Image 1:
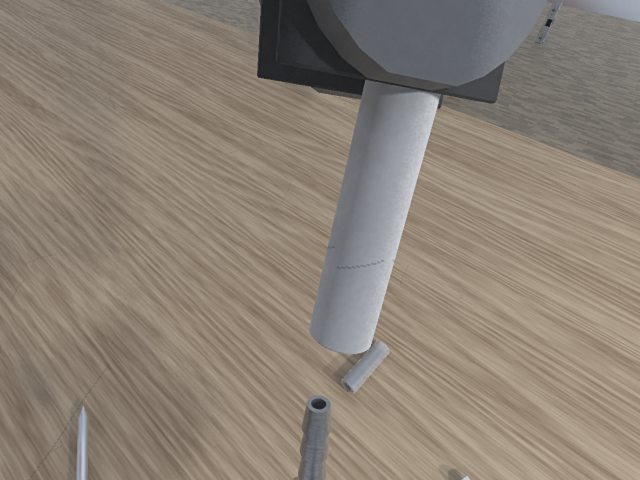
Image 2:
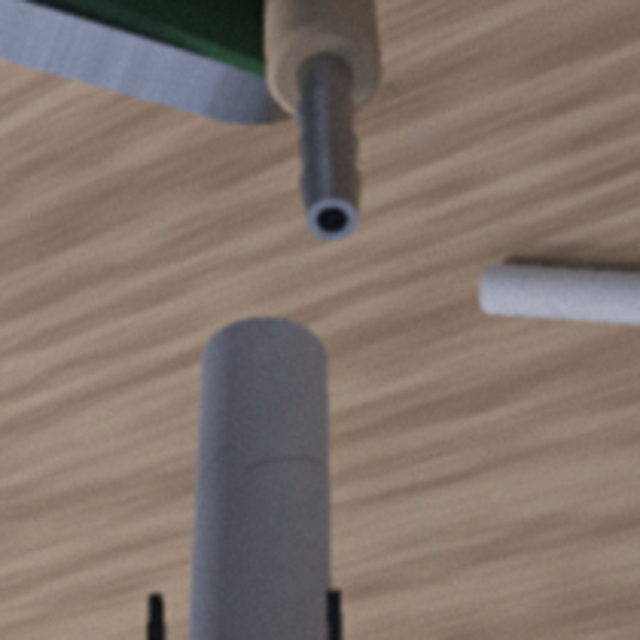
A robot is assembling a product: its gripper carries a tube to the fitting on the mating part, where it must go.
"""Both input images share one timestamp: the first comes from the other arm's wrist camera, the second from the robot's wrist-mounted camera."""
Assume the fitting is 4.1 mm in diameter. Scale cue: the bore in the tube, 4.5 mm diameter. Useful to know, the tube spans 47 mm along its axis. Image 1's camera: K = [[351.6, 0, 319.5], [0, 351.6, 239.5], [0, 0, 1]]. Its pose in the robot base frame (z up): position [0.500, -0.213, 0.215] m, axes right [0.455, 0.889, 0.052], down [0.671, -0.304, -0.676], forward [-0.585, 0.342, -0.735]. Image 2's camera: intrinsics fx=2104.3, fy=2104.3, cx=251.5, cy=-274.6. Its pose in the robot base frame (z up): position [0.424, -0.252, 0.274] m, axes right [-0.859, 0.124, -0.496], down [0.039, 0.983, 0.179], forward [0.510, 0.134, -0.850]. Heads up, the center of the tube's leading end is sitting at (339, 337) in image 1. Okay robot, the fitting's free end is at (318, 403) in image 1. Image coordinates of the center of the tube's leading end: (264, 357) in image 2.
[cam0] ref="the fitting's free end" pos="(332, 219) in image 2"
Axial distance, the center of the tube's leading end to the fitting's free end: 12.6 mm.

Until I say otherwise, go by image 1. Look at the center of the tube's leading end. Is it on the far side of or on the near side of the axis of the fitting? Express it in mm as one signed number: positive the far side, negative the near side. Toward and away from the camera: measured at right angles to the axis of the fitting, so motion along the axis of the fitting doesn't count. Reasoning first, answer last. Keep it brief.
Image 1: leading end at (339, 337), fitting at (318, 403)
Image 2: leading end at (264, 357), fitting at (332, 219)
Let g be the gap along the axis, d the offset away from image 1's camera, and s the offset to the right in image 1
s ≈ 1.7 mm
In image 1 it looks 7.0 mm out along the axis: 0.76 g + 0.65 d - 0.01 s = 7.0
In image 2 it looks -4.3 mm across the axis (right is positive): 0.9 d - 0.44 s = -4.3
Solving: g = 12.6 mm, d = -3.9 mm
Answer: -3.9
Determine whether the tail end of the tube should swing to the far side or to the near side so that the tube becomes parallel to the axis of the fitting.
Near side
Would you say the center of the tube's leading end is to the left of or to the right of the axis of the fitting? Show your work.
Leading end at (339, 337), fitting at (318, 403)
Gap along the axis ≈ 12.6 mm
Pushed straight on, it lands at (329, 428)
Its miss has a component of 13.5 px right
Scale that way ≈ 7.85 px/mm
Offset = 13.5 / 7.85 = 1.7 mm
Answer: Right
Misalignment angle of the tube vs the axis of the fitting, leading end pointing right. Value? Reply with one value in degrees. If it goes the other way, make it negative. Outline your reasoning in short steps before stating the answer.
Leading end at (339, 337)
20 mm back along its center line: (384, 159)
If it were straight, that would be at (358, 155)
The difference has a component of 26.5 px right
At about 10.24 px/mm, that's 26.5 / 10.24 = 2.6 mm
Its tail end leans asin(2.6 / 20) = 7° that way, so its leading end points left
Answer: -7
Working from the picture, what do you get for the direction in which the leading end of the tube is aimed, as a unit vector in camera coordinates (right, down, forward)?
[-0.21, 0.95, 0.24]
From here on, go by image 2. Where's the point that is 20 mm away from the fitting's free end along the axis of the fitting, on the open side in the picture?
(345, 449)
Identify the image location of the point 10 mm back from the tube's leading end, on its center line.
(262, 503)
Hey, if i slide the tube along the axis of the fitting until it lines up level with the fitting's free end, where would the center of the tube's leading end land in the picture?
(263, 220)
